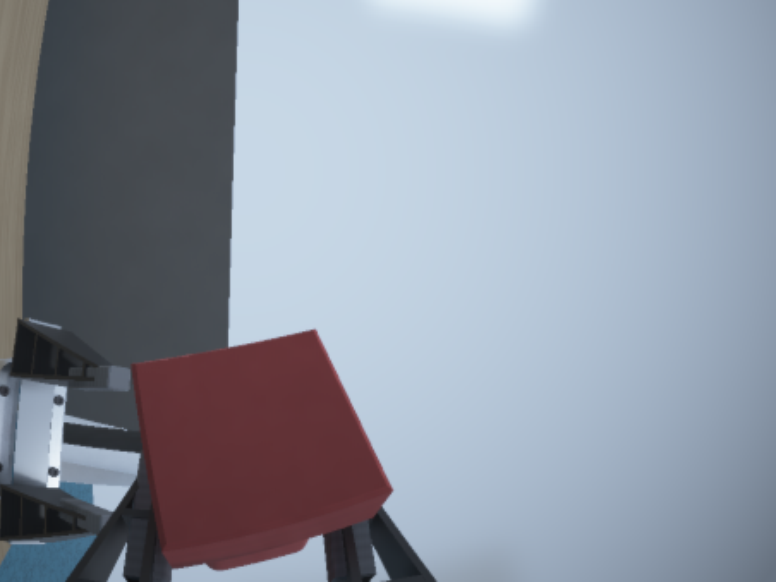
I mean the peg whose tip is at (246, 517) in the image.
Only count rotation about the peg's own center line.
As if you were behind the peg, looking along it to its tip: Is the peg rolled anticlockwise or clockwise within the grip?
Anticlockwise
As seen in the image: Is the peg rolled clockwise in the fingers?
No
